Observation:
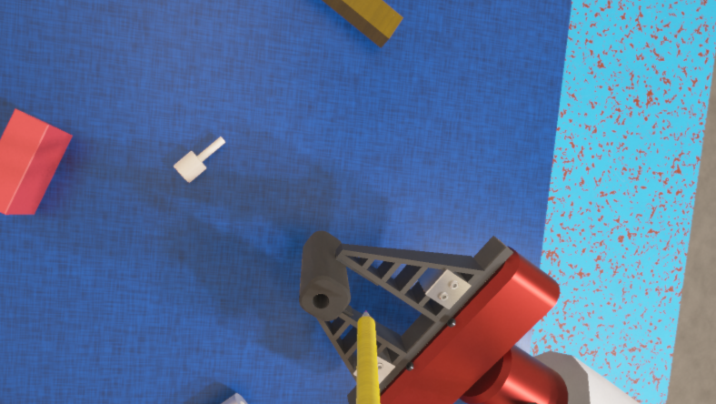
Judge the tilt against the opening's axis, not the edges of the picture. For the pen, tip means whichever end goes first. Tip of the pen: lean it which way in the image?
Left
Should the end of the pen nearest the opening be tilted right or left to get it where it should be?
left
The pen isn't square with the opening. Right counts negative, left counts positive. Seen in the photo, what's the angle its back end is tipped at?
5.2°
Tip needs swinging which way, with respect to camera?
Toward the camera.
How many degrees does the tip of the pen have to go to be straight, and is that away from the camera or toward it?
3.4°, toward the camera
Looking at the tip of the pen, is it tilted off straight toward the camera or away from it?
Away
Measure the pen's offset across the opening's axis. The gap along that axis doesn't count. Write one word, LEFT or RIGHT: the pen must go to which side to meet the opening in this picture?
LEFT
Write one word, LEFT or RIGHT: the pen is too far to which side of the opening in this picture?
RIGHT
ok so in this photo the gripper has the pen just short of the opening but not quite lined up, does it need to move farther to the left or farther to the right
farther to the left
